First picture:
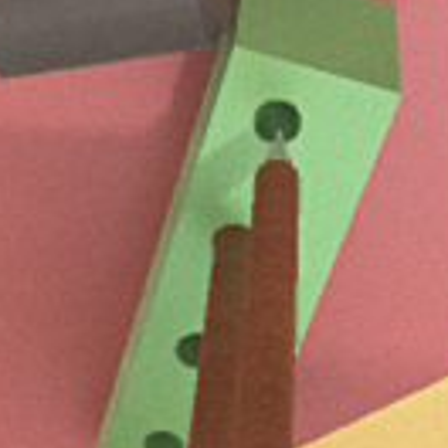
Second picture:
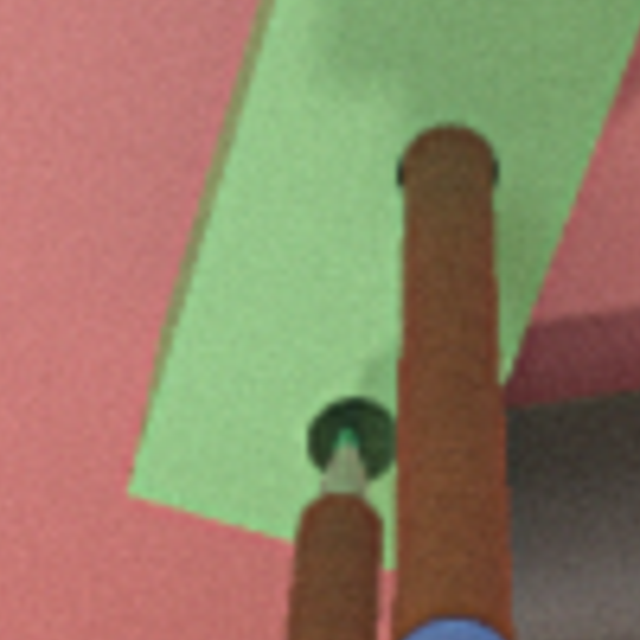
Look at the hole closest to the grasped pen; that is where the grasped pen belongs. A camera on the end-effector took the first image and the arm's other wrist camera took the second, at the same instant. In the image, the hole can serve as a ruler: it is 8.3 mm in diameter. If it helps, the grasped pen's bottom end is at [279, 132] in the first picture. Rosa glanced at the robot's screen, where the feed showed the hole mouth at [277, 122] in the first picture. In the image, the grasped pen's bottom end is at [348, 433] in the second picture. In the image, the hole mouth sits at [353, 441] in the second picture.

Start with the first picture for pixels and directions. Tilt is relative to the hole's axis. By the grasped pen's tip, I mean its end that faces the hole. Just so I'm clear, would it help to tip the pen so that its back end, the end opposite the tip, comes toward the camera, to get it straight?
No
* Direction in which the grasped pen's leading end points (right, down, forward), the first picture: [0.09, -0.60, 0.79]
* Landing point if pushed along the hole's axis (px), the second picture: [348, 427]
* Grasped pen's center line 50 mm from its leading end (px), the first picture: [271, 286]
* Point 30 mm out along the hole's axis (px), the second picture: [344, 600]
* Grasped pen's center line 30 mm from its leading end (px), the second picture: [333, 611]

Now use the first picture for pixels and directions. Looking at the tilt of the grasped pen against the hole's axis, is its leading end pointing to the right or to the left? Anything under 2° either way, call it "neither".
neither
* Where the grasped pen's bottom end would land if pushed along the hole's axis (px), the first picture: [279, 129]
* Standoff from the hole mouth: 1.2 mm

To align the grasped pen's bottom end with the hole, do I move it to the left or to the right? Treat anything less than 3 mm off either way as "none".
none
